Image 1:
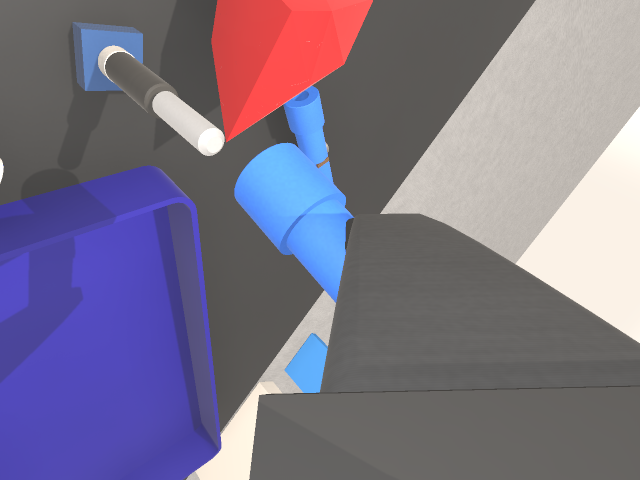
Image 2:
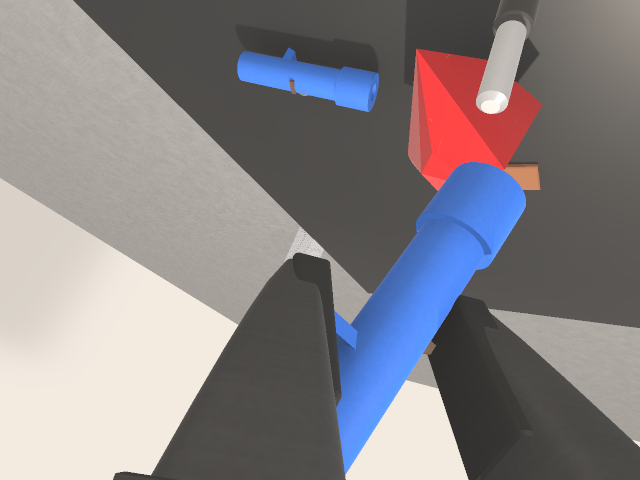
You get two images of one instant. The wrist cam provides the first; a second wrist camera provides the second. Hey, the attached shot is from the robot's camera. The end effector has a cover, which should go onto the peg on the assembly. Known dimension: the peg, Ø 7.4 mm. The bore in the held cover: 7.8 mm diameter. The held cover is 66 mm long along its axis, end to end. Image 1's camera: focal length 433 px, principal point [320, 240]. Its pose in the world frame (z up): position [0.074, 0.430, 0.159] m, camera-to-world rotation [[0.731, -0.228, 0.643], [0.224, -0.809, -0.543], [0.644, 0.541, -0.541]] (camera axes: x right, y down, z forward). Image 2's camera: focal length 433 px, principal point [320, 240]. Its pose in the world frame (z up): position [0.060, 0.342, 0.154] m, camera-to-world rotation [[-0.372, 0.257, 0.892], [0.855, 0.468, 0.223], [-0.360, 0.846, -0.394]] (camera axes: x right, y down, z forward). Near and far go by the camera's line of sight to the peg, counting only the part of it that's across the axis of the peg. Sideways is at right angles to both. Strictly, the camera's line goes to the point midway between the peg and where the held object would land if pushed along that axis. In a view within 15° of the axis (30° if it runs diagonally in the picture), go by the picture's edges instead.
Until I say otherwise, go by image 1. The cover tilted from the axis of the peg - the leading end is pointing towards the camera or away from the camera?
Towards

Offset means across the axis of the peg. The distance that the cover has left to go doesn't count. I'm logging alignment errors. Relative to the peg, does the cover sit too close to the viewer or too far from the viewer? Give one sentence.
It sits too close to the viewer.

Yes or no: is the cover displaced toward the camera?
Yes

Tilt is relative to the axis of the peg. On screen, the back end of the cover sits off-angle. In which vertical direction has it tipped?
Down

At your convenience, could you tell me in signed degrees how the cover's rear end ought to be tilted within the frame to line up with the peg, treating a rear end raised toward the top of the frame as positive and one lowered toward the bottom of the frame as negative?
+8°

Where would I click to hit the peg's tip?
[214, 144]

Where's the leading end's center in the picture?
[267, 174]

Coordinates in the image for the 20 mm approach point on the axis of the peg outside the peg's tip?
[260, 182]

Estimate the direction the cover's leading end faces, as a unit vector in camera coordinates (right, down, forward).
[-0.64, -0.70, 0.32]

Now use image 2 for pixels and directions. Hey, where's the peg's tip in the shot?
[490, 107]

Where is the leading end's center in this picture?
[487, 191]

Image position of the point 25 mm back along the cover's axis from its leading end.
[428, 277]

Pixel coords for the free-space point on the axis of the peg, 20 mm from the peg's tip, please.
[471, 172]

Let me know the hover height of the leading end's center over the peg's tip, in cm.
2.33

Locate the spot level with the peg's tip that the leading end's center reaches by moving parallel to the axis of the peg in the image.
[507, 113]

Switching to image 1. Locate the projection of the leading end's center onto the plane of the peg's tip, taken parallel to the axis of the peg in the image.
[211, 129]

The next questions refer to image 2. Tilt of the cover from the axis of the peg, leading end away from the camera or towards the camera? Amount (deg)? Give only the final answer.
3 degrees away

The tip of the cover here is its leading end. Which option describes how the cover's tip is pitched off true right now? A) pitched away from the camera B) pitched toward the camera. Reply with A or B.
A

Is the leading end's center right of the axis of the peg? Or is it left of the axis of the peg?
Right
